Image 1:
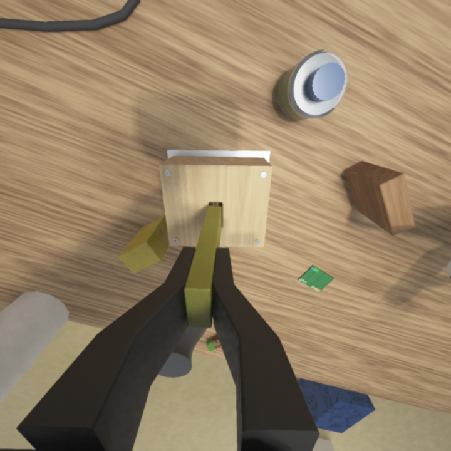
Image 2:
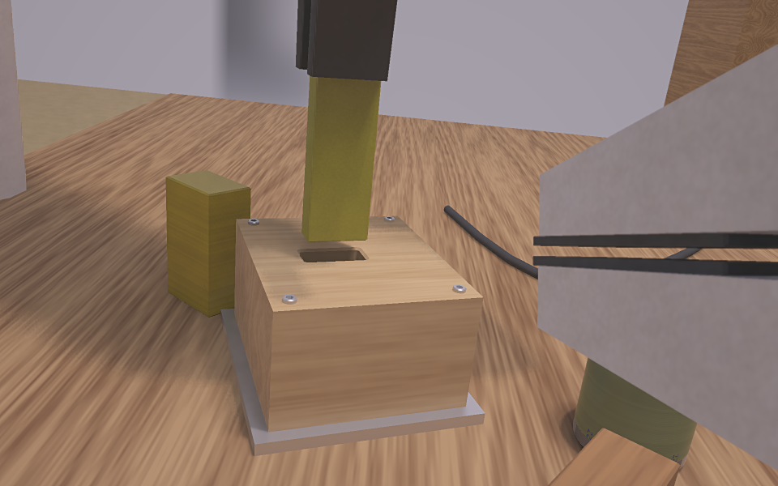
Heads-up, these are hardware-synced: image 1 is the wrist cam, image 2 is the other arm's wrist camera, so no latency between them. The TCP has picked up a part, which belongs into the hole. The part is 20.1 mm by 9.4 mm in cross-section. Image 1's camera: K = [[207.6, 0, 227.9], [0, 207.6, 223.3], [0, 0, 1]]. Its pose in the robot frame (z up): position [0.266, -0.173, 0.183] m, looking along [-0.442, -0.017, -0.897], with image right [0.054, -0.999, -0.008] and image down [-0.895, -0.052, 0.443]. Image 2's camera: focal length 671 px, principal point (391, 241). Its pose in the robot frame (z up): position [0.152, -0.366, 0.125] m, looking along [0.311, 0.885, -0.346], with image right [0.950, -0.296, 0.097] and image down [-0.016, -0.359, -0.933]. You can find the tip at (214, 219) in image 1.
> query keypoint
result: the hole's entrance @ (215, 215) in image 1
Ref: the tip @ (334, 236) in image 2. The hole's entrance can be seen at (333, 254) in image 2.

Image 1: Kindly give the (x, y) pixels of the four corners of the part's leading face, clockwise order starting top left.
(207, 205), (221, 206), (221, 231), (208, 231)
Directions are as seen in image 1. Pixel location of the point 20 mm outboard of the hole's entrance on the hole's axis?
(213, 228)
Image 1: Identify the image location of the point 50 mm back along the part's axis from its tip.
(207, 261)
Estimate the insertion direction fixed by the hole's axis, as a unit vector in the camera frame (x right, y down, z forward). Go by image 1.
[0.01, -0.44, 0.90]
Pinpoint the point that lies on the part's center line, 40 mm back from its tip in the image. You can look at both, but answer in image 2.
(342, 114)
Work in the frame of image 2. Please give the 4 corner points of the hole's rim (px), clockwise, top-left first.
(298, 250), (358, 247), (367, 259), (305, 261)
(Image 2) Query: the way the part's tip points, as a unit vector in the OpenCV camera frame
[-0.09, 0.94, 0.34]
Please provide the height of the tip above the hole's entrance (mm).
6.2 mm
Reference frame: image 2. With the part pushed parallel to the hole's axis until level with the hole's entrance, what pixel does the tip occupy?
(333, 254)
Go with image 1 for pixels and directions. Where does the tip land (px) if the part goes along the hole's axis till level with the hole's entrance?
(215, 215)
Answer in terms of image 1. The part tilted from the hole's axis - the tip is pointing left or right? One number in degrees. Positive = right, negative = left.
0.6
